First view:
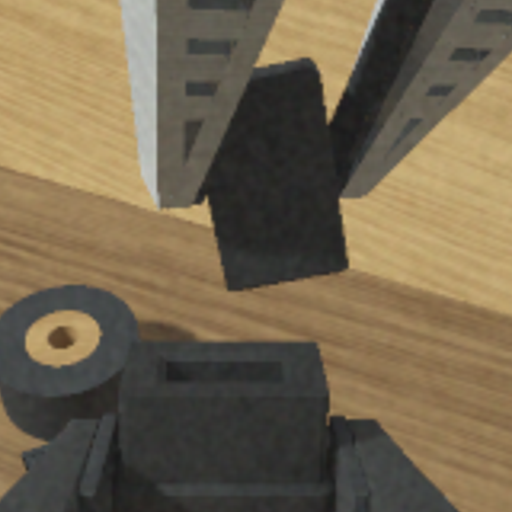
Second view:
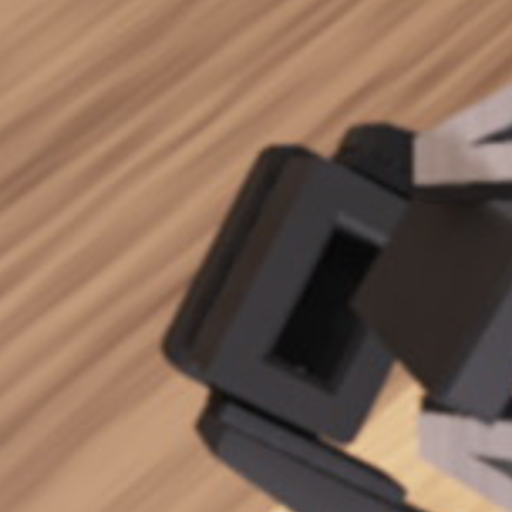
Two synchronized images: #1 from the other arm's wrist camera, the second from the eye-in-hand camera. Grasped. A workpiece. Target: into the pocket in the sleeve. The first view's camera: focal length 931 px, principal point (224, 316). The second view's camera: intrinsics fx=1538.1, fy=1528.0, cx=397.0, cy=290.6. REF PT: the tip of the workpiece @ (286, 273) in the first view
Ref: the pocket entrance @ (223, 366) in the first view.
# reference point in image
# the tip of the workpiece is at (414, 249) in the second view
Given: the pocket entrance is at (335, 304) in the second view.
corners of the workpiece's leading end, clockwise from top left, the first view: (233, 274), (337, 254), (342, 272), (234, 292)
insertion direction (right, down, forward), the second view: [-0.30, -0.10, 0.95]

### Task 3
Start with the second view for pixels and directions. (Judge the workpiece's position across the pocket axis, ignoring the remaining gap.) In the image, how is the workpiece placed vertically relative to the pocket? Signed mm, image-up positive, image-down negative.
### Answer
+8.1 mm
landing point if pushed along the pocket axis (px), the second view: (375, 240)

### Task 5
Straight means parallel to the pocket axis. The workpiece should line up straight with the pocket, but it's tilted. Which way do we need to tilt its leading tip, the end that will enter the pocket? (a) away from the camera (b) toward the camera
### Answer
a

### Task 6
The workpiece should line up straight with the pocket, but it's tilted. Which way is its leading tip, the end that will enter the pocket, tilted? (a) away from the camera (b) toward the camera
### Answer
b
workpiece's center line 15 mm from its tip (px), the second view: (465, 296)

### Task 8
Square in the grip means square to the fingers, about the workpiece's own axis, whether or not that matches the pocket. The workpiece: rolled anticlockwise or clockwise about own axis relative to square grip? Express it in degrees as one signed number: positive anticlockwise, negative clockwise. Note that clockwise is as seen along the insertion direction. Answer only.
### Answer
-27
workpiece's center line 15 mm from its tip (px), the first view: (267, 167)
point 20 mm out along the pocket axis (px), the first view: (223, 228)
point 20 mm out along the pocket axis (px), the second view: (388, 325)
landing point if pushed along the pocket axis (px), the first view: (284, 369)

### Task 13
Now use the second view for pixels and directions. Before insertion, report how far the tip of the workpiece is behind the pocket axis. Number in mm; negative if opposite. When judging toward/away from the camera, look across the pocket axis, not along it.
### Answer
2.2

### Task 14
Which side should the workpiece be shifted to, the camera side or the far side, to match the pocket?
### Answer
The camera side, 2.2 mm.
